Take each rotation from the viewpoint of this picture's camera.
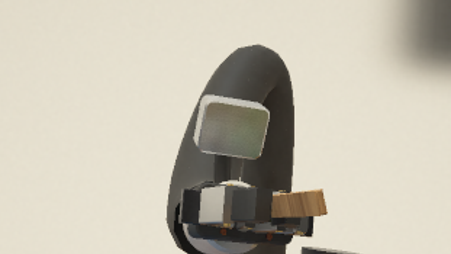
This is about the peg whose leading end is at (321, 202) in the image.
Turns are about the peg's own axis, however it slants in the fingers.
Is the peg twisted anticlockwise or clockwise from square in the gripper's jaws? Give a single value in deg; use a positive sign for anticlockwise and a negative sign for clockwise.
20
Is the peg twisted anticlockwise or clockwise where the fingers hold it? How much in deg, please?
20 degrees anticlockwise
